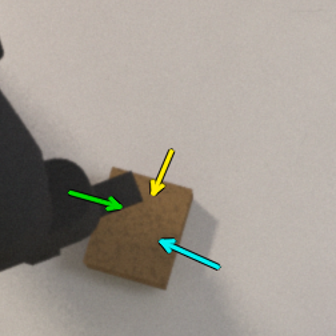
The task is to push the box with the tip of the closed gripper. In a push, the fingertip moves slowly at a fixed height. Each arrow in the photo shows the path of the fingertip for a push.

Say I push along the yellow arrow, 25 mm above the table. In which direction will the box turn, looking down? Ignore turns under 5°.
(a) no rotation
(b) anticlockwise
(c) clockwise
a
